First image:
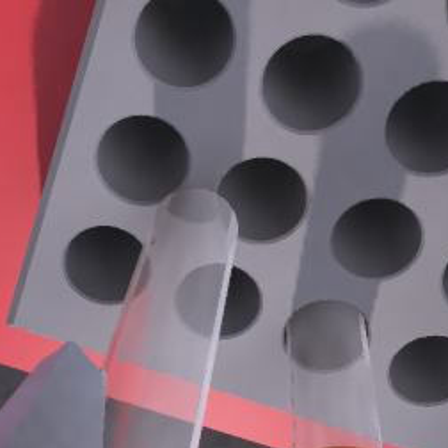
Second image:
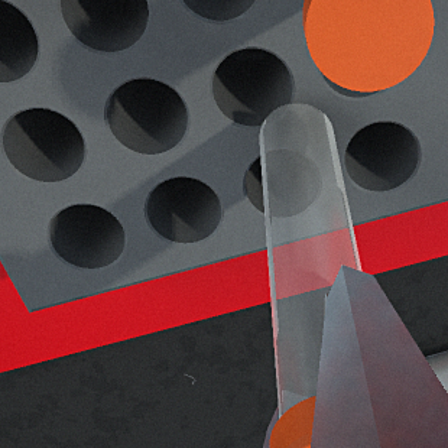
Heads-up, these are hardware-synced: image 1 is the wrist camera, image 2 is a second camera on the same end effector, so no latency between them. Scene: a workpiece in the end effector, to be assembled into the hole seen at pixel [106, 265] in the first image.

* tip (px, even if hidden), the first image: (195, 225)
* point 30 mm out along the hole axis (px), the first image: (81, 373)
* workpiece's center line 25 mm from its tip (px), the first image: (174, 304)
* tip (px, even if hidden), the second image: (296, 135)
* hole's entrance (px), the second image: (382, 158)
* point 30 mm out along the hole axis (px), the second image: (409, 239)
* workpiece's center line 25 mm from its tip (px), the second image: (307, 213)
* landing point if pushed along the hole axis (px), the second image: (294, 126)
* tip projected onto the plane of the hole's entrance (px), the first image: (197, 213)
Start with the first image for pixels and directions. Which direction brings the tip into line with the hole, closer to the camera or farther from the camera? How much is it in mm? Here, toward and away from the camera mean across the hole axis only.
12.0 mm farther
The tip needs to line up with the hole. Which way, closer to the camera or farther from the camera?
farther
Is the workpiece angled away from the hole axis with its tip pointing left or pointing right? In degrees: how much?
4° right
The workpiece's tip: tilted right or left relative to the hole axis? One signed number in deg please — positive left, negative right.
-4
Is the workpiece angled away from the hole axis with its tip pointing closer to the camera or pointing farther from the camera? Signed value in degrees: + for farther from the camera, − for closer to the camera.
+2
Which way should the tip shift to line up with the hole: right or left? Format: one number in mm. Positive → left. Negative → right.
+12.6
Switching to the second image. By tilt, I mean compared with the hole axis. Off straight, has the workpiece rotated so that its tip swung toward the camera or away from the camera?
Toward the camera
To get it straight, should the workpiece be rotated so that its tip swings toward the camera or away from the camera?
Away from the camera
